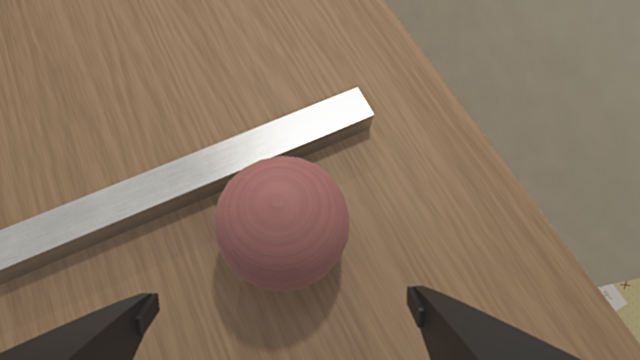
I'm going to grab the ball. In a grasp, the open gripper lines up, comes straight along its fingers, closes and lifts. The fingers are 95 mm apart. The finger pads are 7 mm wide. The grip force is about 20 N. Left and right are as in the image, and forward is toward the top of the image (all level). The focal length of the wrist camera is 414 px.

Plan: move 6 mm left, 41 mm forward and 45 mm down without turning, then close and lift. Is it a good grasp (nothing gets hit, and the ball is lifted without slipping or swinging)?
Yes.
